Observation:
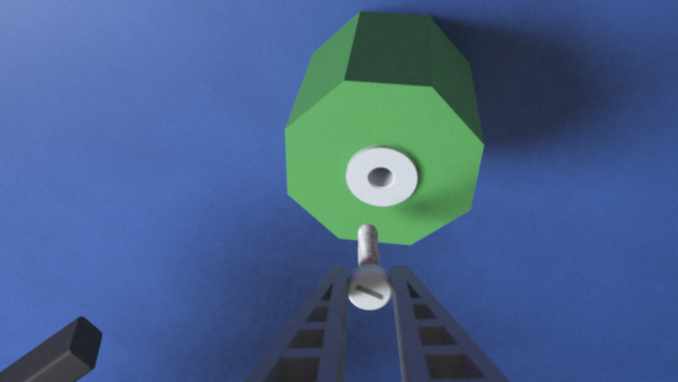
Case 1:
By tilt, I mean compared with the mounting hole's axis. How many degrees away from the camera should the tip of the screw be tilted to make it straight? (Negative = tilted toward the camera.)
-14°

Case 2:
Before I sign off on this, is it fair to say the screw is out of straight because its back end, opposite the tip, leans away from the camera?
No

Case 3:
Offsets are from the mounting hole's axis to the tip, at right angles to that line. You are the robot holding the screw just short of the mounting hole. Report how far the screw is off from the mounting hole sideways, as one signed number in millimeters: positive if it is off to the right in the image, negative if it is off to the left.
-2.1 mm

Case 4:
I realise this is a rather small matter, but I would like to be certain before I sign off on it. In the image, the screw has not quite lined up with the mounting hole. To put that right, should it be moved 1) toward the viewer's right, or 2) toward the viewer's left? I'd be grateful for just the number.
1

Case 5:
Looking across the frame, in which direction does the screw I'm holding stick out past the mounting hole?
To the left.

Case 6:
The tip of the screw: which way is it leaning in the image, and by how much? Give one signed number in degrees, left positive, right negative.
4°

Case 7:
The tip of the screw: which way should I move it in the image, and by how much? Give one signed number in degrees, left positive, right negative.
-4°

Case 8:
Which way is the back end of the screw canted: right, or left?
It's canted right.

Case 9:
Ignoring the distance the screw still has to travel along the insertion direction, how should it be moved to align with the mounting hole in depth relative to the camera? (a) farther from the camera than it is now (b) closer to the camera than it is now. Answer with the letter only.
b
